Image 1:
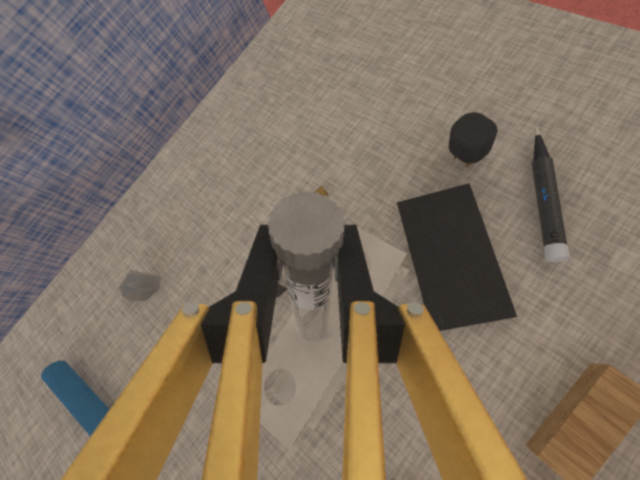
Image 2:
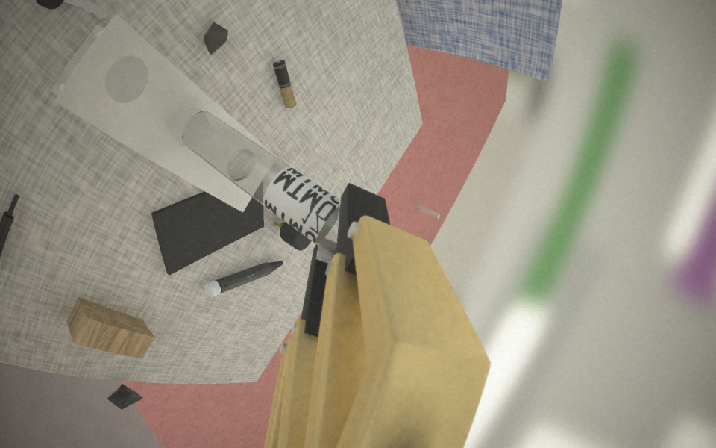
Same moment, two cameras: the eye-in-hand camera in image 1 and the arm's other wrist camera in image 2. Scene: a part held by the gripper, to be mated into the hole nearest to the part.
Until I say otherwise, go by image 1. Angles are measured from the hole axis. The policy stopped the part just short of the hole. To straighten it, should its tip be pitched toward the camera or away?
Its tip should be pitched toward the camera.
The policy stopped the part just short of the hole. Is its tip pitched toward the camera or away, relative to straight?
Its tip is pitched away from the camera.
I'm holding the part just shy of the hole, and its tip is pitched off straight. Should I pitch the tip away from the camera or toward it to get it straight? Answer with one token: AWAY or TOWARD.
TOWARD
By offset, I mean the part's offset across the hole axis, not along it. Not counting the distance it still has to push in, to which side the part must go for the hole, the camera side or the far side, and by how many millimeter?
To the camera side, 1.1 mm.
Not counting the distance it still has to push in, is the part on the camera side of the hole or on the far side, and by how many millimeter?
On the far side, 1.1 mm.
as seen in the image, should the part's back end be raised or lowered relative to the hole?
it should be lowered.
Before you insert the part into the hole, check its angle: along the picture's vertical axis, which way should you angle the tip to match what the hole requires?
Up
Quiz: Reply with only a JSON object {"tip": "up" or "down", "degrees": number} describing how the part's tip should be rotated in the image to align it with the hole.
{"tip": "up", "degrees": 17}
